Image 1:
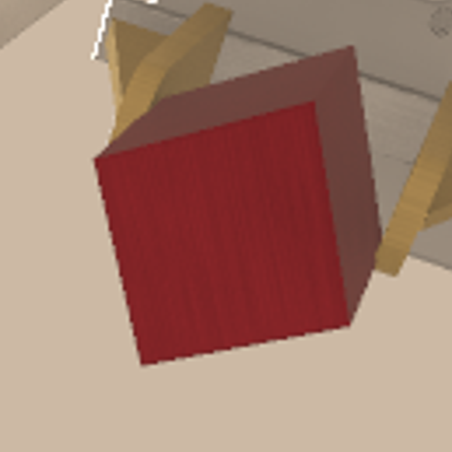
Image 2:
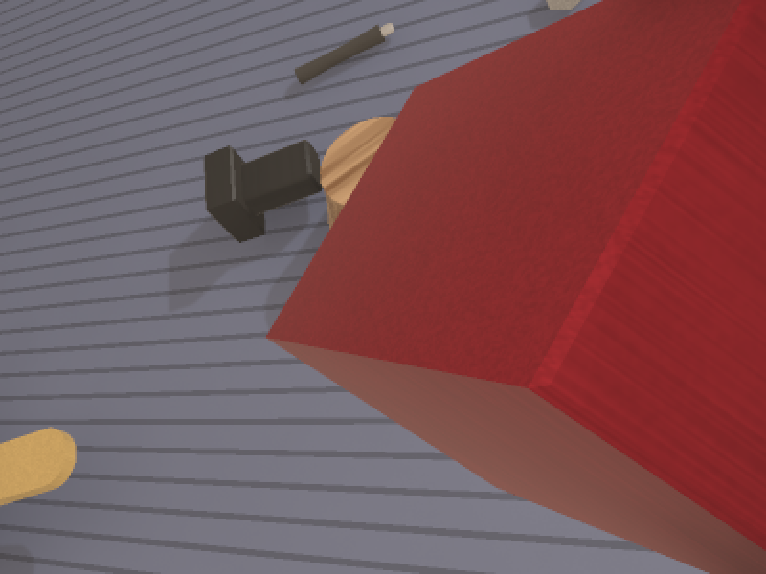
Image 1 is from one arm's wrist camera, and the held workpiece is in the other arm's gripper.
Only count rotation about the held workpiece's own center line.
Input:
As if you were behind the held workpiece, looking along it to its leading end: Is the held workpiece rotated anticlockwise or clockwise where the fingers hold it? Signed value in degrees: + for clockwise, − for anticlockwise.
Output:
32

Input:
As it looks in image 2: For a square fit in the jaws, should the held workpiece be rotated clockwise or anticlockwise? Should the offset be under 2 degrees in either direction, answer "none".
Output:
Anticlockwise
